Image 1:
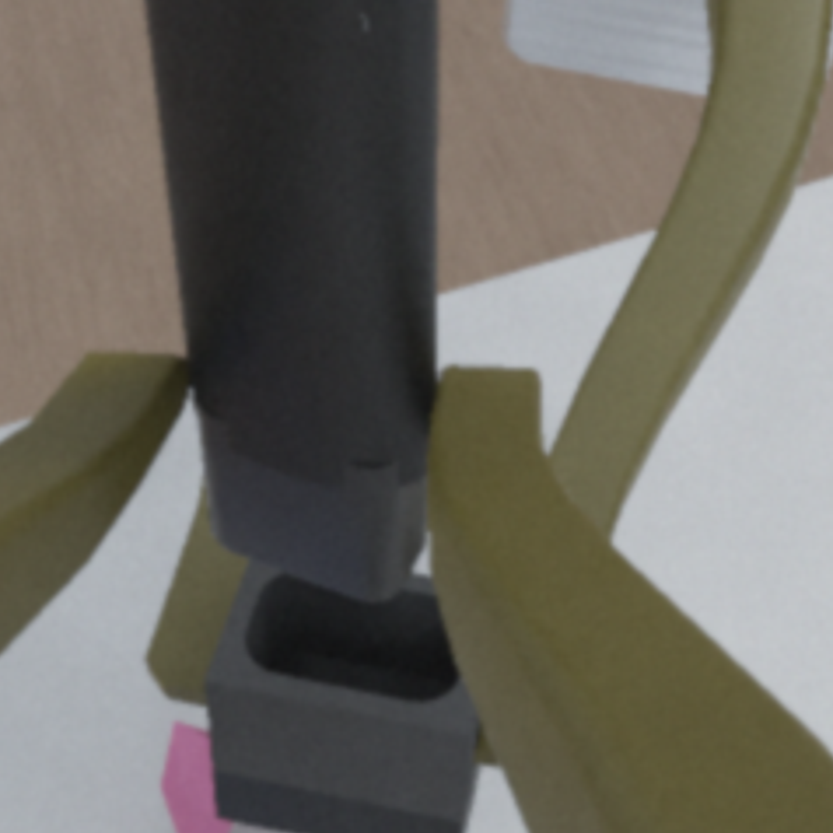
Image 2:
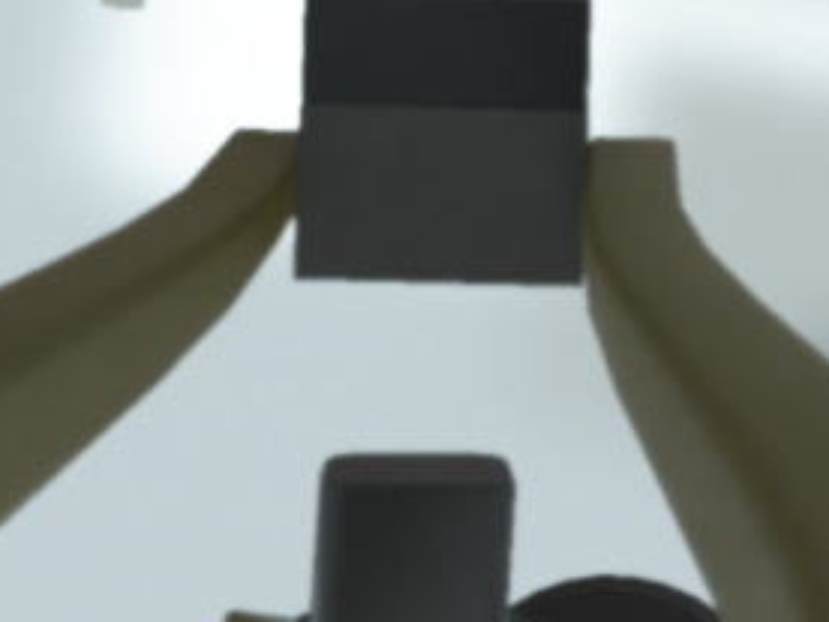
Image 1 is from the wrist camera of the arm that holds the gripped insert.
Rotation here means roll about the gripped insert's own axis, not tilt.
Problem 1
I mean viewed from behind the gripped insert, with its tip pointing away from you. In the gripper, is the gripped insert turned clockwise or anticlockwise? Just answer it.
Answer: Clockwise
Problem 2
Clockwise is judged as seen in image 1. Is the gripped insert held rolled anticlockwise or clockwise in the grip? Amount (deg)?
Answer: 21 degrees clockwise
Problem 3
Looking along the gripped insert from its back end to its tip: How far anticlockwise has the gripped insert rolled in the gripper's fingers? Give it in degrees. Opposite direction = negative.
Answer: -21
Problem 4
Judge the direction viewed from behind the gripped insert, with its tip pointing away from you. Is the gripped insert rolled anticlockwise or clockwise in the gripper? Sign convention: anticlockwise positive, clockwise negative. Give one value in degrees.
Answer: -21
